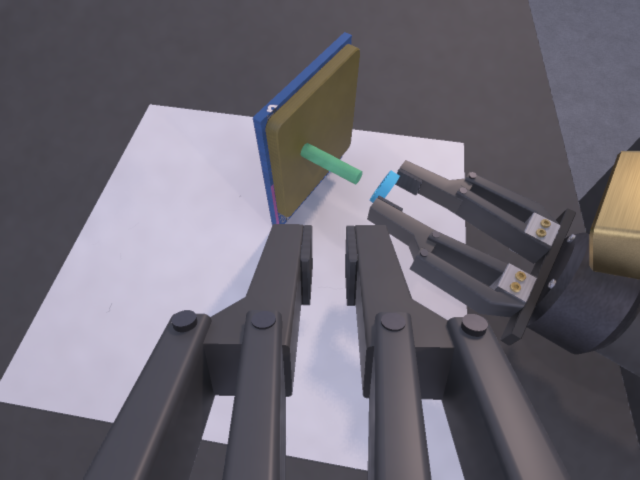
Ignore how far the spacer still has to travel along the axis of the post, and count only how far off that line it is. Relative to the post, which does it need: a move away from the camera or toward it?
toward

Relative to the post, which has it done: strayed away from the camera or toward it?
away

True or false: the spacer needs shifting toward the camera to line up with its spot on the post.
True

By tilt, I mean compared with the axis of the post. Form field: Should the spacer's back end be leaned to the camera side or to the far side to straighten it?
The back end should be leaned 15° to the camera side.

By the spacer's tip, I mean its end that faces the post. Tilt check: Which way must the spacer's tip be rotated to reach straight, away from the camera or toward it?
The tip must be rotated 15° away from the camera.

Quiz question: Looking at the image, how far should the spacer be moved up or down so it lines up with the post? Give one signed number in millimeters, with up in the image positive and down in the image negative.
-2 mm

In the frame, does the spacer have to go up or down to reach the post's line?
It has to go down in the frame.

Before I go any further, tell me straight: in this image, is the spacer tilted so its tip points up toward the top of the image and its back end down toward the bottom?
Yes
